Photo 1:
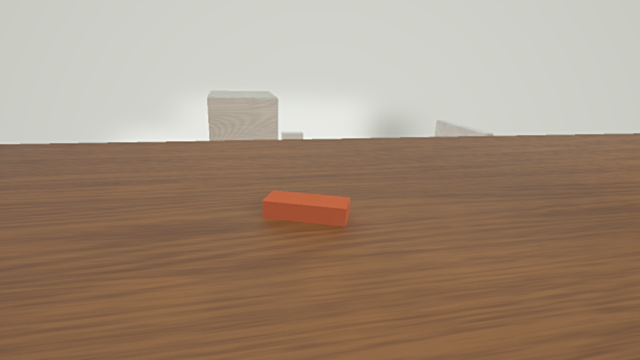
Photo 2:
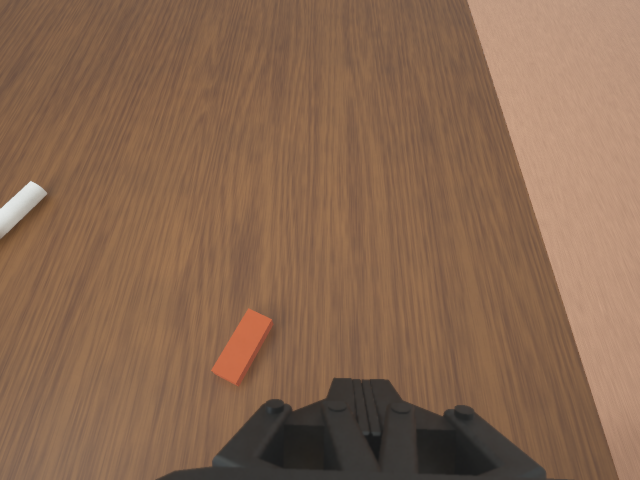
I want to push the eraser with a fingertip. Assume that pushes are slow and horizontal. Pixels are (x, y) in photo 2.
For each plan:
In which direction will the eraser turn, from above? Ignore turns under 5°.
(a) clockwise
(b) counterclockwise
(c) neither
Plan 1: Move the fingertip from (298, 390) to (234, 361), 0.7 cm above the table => a
